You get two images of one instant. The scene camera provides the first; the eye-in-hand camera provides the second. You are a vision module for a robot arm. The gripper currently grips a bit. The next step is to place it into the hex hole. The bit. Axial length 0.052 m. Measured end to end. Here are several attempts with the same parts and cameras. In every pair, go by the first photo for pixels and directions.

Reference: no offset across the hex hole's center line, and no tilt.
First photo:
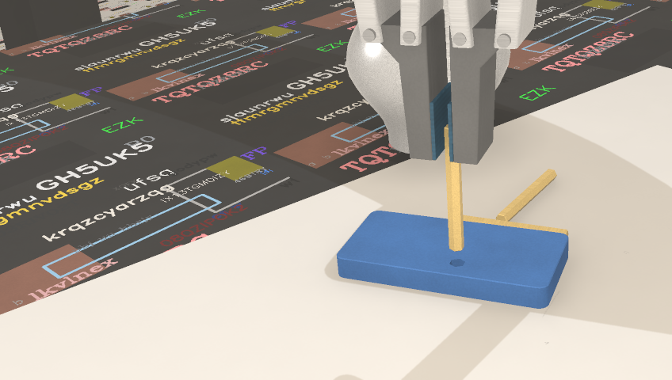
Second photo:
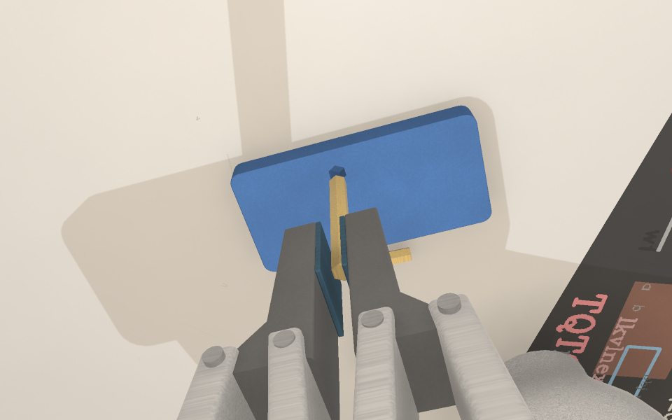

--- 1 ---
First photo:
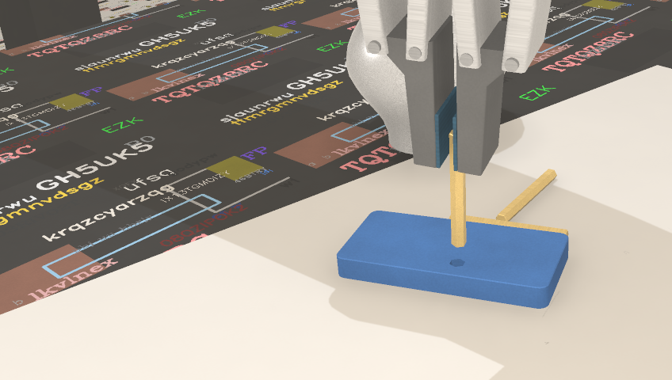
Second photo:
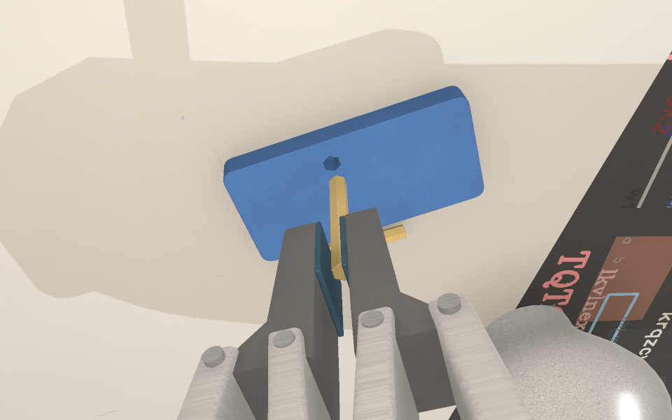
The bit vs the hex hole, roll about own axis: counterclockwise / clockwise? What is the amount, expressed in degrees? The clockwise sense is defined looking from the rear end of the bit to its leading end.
2° clockwise
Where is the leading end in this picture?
(458, 243)

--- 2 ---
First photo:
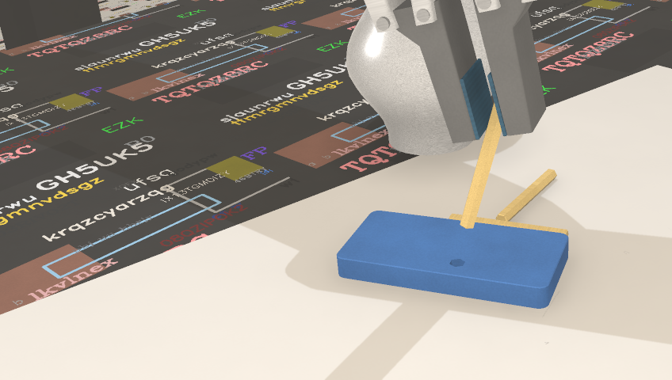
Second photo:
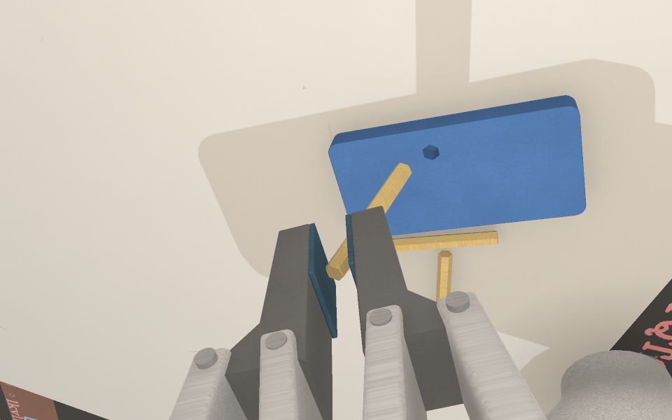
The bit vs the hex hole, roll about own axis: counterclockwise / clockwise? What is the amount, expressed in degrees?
11° counterclockwise
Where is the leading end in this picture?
(466, 225)

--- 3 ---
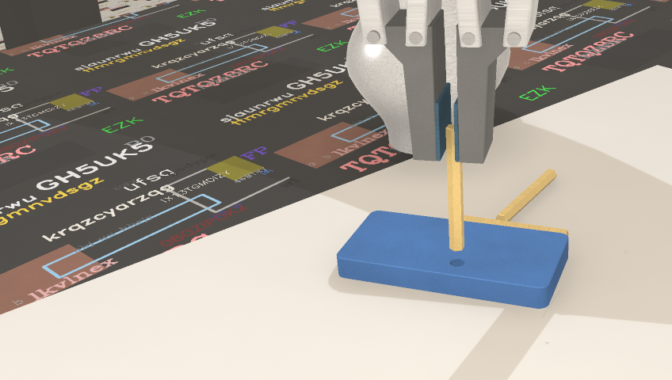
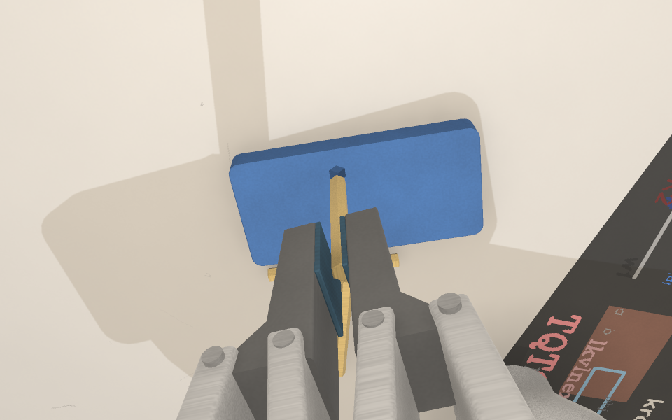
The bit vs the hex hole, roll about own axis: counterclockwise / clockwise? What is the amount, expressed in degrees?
0°
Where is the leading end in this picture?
(456, 248)

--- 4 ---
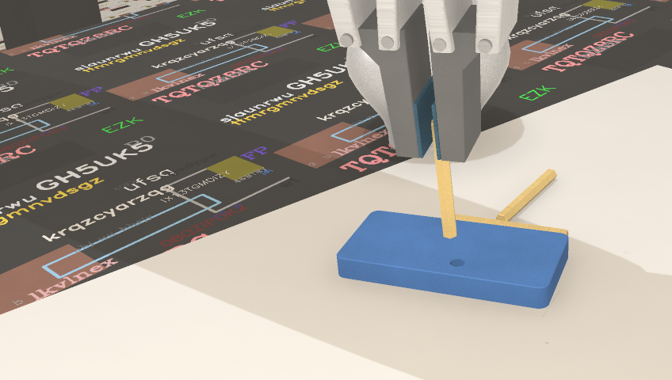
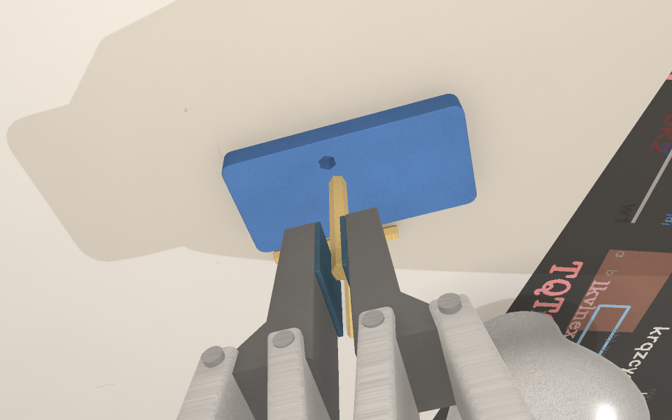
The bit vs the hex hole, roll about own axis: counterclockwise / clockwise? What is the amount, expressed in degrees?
16° counterclockwise
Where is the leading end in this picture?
(450, 234)
